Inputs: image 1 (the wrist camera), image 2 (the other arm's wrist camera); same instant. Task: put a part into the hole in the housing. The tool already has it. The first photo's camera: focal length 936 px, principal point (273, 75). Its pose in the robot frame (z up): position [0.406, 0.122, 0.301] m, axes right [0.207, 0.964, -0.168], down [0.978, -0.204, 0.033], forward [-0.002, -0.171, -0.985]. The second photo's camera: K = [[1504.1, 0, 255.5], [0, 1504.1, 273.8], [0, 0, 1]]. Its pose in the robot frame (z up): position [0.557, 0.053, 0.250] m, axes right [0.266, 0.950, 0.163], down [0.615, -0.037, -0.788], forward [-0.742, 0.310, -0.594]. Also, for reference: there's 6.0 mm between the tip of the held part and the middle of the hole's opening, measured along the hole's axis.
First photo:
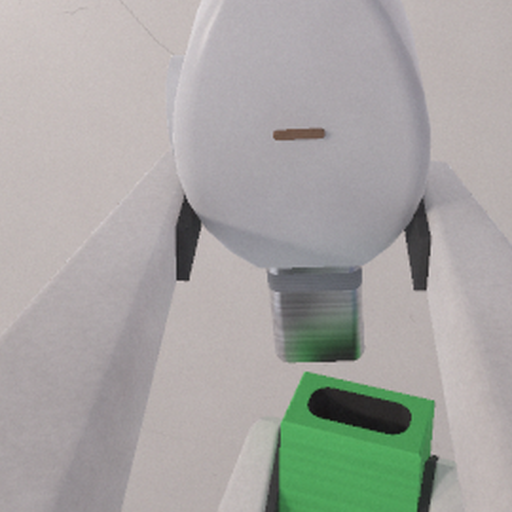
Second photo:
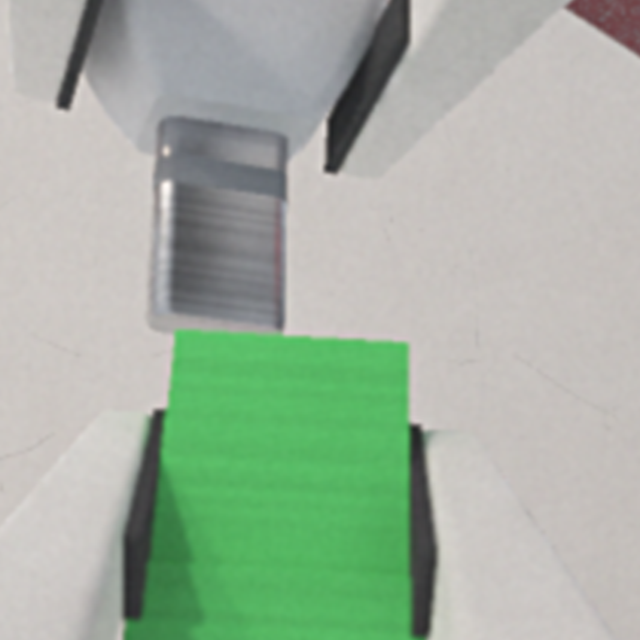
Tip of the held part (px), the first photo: (320, 350)

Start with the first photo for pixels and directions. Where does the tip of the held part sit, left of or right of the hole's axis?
Left

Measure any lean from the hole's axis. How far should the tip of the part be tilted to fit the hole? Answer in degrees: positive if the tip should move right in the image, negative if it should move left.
-4°

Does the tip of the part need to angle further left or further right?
Further left
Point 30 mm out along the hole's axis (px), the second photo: (303, 116)

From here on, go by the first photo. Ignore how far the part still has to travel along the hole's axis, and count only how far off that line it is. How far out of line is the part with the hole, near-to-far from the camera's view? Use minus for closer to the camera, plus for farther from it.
+6 mm

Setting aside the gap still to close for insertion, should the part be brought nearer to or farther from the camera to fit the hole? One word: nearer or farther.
nearer

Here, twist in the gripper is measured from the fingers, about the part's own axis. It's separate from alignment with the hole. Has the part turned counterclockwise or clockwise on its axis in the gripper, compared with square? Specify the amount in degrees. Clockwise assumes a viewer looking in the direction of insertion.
0°
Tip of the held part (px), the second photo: (215, 330)

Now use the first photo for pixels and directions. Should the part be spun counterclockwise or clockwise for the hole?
Clockwise
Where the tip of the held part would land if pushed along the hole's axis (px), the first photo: (319, 381)
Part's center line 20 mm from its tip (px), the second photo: (221, 153)
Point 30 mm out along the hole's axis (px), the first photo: (367, 241)
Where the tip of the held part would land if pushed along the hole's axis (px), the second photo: (210, 383)
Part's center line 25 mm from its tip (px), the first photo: (310, 222)

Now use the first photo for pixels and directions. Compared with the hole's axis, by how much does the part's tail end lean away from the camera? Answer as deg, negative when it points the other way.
-7

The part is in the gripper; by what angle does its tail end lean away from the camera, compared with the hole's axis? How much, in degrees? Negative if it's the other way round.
-7
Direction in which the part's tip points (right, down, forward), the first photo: [0.08, 0.87, 0.48]
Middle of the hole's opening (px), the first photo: (359, 410)
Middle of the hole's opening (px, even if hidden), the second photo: (290, 366)
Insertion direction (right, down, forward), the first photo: [0.00, 0.92, 0.38]

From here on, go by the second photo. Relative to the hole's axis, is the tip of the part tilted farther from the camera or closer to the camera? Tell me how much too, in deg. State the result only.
7° farther

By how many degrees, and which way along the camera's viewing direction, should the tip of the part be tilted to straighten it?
7° toward the camera
